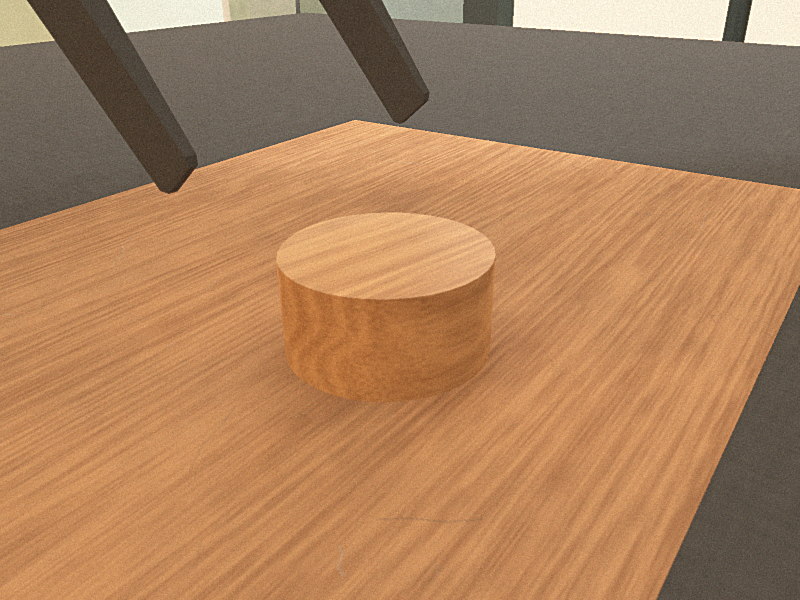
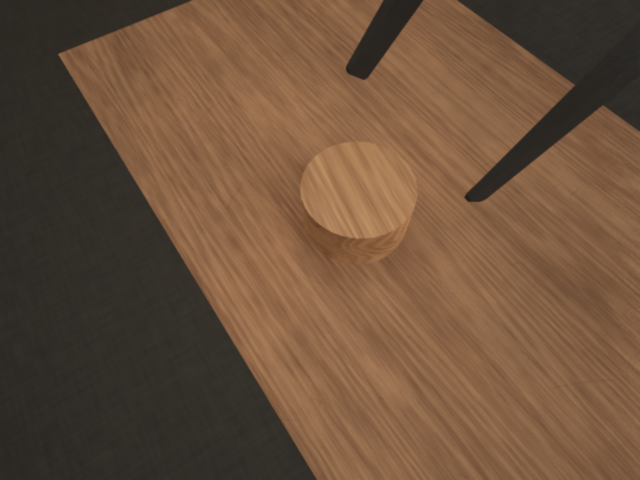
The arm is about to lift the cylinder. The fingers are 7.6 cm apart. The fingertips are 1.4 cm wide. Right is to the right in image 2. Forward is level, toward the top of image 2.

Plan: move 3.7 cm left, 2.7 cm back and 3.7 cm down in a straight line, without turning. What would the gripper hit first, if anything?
Nothing
